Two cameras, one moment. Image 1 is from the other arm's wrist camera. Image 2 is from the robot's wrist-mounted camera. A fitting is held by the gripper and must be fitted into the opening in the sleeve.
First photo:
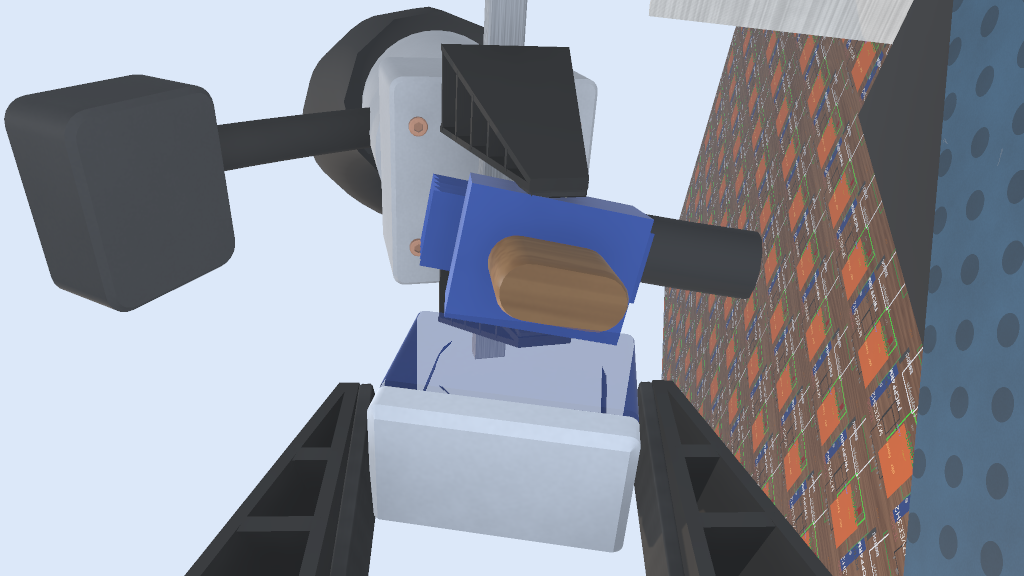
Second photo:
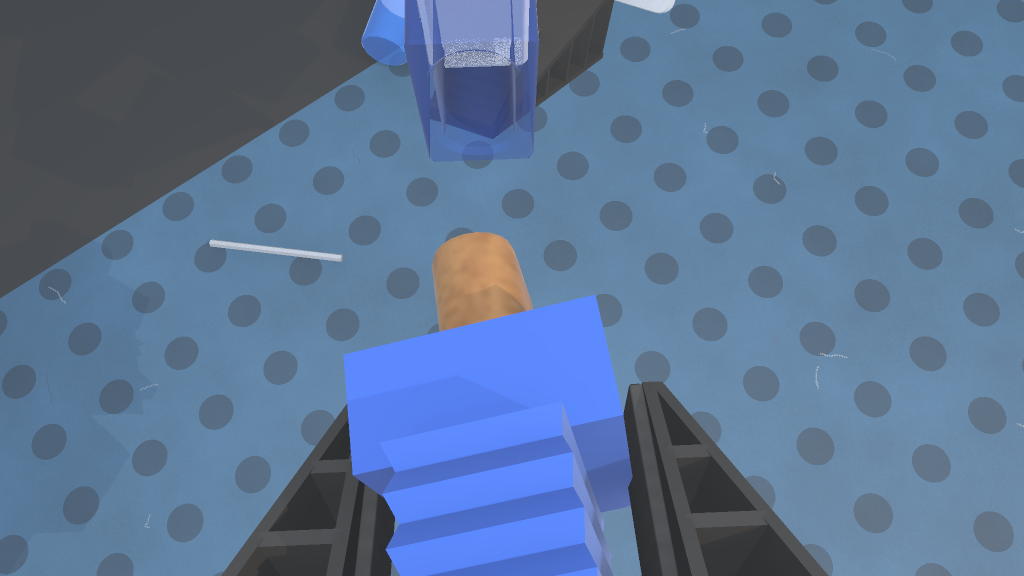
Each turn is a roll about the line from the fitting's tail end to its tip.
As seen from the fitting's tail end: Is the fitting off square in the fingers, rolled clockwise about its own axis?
no
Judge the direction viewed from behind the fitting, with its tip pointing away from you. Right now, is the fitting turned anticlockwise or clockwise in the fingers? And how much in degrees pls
anticlockwise, 10.3 deg
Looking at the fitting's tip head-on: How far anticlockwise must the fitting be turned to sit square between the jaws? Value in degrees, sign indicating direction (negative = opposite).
10.3
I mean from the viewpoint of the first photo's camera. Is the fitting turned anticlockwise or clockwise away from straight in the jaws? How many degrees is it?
clockwise, 10.3 deg
